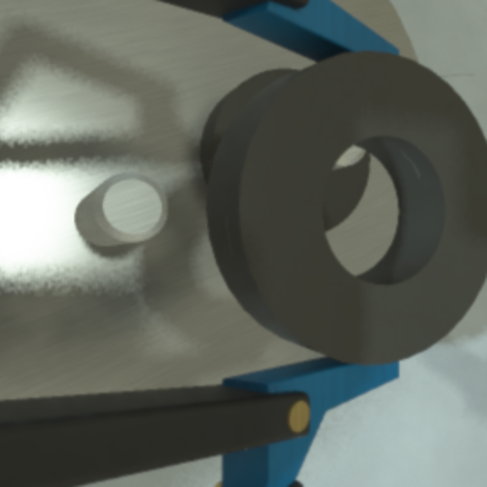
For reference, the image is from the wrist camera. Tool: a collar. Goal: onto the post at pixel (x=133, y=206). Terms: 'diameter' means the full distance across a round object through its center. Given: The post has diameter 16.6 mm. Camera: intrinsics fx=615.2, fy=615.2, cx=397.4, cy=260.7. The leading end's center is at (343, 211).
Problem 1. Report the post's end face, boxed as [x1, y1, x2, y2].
[103, 179, 161, 234]
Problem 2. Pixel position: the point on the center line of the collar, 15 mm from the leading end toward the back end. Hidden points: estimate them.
(386, 211)
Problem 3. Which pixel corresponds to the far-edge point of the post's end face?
(160, 200)
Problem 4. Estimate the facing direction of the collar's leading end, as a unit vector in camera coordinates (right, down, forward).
[-0.58, -0.06, 0.81]
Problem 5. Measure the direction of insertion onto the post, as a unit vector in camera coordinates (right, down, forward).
[-0.54, 0.00, 0.84]
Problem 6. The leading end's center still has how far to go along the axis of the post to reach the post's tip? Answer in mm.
Unclear when looking along the axis: roughly 37 to 53 mm. A side view would settle it.
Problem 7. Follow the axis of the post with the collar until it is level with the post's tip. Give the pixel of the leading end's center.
(262, 223)
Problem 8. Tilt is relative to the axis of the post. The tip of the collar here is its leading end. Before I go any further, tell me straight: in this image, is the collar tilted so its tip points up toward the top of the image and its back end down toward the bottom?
Yes
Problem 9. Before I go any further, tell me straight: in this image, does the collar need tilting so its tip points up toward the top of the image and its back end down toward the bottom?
No
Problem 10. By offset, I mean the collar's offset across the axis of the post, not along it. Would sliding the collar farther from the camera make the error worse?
Yes
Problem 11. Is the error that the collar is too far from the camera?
Yes
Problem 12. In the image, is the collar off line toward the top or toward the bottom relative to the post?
Toward the bottom
